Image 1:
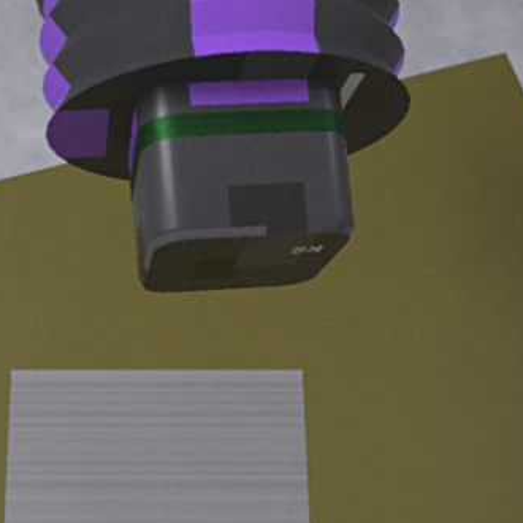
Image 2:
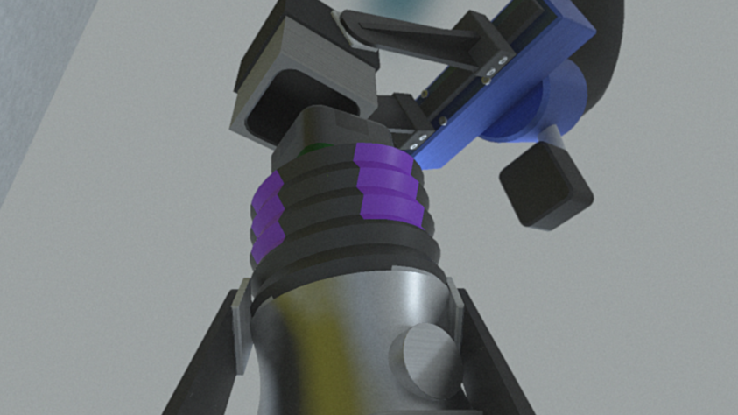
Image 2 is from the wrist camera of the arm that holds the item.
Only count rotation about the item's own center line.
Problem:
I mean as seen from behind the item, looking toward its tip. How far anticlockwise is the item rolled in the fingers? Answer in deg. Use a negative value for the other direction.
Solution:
-30

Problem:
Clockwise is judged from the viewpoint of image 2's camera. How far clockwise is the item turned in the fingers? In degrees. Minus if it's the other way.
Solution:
30

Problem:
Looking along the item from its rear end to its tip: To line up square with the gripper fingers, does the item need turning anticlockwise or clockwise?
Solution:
Anticlockwise

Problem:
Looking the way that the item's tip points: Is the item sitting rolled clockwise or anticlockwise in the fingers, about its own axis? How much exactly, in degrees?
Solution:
Clockwise, 30°
